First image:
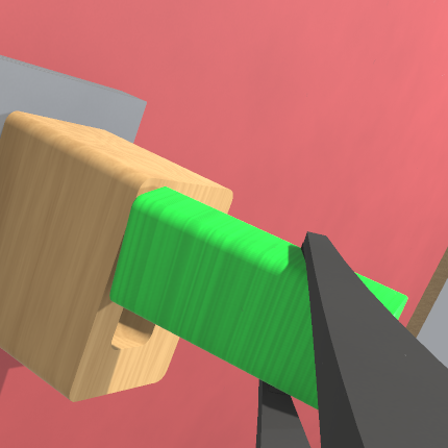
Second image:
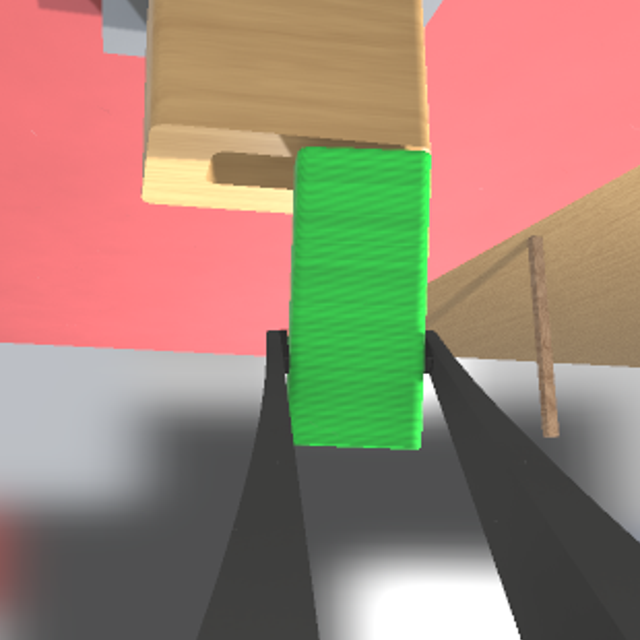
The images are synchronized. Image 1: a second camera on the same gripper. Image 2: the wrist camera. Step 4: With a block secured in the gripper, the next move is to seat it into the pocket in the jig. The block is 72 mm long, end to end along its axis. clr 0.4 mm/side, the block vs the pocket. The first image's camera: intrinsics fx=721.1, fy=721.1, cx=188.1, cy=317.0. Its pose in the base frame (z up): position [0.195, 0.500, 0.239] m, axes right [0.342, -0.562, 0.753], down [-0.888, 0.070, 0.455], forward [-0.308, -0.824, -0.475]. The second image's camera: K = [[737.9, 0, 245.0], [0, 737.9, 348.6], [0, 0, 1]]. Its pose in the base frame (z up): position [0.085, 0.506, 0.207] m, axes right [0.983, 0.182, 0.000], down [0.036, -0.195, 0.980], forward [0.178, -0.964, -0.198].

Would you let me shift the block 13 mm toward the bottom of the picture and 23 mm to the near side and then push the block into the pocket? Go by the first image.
Not yet. That move goes the wrong way. Tilt the block's rear end 3° toward the bottom of the picture and 11° to the near side, pivoting on its tip. Turn it 10° clockwise, as seen from its rear end. Move the block 13 mm toward the bottom of the picture and 23 mm to the far side. Then guide it straight in.
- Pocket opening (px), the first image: [145, 300]
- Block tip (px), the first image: [137, 243]
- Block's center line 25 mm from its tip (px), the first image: [214, 281]
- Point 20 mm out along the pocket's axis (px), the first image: [194, 330]
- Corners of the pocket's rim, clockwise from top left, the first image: [143, 250], [182, 251], [148, 344], [108, 351]
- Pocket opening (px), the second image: [269, 172]
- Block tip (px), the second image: [360, 158]
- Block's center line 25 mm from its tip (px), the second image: [357, 257]
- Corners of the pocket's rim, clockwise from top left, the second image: [213, 150], [340, 161], [318, 191], [203, 183]
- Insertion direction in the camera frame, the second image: [0.00, -0.98, 0.20]
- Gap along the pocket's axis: 2 mm
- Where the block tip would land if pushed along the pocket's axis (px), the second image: [360, 150]
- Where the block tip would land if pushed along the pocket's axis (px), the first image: [131, 240]

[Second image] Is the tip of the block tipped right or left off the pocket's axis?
Right
